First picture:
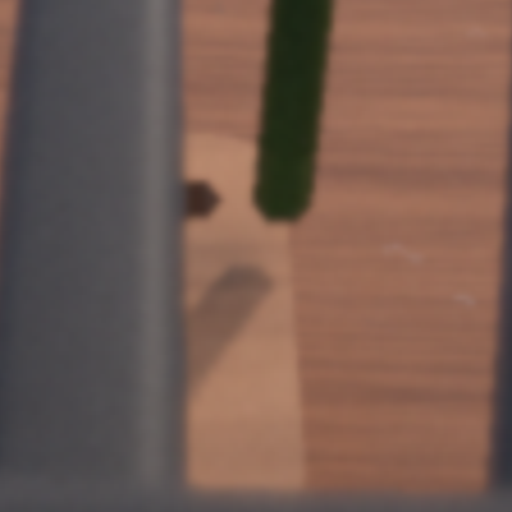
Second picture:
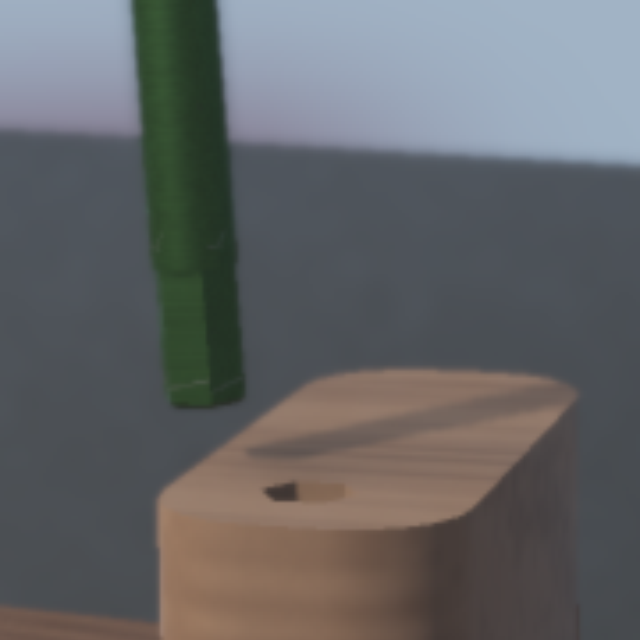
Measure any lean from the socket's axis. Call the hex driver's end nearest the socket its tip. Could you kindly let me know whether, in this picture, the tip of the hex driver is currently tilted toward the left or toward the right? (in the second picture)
The tip is tilted toward the right.
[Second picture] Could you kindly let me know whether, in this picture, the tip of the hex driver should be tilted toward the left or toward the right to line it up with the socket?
The tip should be tilted toward the left.
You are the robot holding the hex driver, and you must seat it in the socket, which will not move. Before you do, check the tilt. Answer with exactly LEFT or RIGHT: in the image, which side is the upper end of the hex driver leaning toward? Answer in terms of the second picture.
LEFT
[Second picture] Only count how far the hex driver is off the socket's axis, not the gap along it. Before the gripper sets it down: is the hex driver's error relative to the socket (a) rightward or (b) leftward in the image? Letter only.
b
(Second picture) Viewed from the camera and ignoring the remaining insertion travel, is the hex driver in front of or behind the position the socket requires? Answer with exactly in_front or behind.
behind
